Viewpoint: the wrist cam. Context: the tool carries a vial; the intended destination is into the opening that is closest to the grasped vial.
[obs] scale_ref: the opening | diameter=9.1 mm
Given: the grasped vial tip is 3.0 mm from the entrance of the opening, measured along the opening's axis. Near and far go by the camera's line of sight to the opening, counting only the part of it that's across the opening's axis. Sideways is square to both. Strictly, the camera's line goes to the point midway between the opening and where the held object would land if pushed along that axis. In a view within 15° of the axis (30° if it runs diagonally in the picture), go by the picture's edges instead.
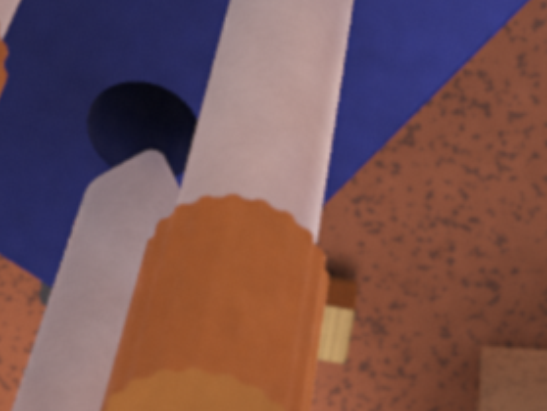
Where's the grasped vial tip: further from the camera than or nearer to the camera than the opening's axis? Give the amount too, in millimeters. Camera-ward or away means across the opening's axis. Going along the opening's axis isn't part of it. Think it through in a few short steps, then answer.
Tip at (152, 161), opening at (144, 132)
Gap along the axis ≈ 3.0 mm
Pushed straight in, it lands at (158, 140)
Its miss has a component of 3.6 px further from the camera
Scale that way ≈ 10.59 px/mm
Offset = 3.6 / 10.59 = 0.3 mm
Answer: Further, 0.3 mm
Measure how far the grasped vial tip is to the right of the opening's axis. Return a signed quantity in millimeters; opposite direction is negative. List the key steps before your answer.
Tip at (152, 161), opening at (144, 132)
Gap along the axis ≈ 3.0 mm
Pushed straight in, it lands at (158, 140)
Its miss has a component of 16.2 px to the right
Scale that way ≈ 12.96 px/mm
Offset = 16.2 / 12.96 = 1.2 mm
Answer: 1.2
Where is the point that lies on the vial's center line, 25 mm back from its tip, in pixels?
(93, 364)
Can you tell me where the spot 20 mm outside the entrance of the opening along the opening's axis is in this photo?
(98, 284)
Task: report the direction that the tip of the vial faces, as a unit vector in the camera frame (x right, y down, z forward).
[0.03, -0.71, 0.70]
